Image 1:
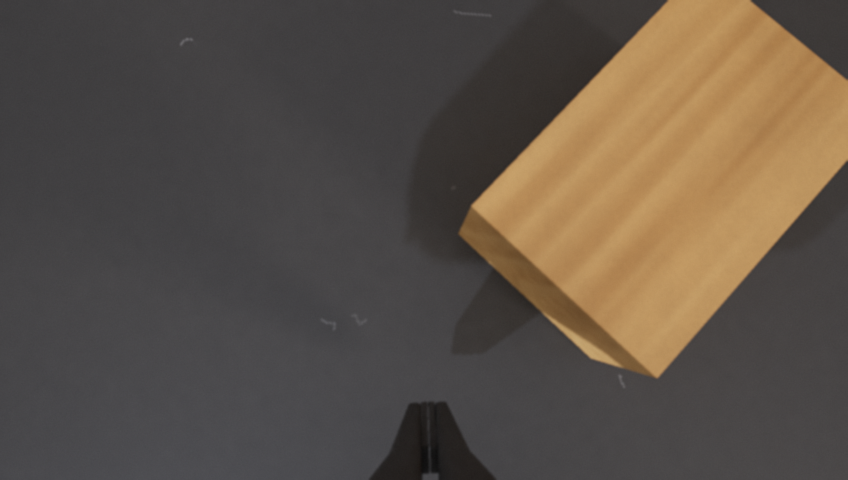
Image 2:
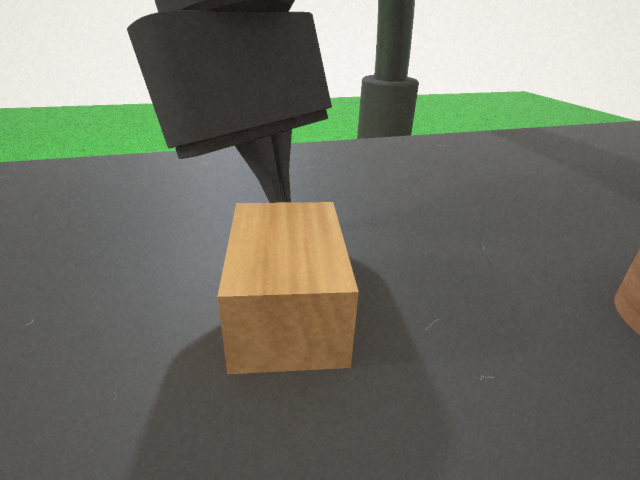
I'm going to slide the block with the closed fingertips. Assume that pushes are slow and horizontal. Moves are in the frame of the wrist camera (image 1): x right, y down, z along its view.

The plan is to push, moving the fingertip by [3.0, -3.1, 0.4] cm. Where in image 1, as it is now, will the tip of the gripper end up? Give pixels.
[556, 273]

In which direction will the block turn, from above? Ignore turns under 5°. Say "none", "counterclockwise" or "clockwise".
none
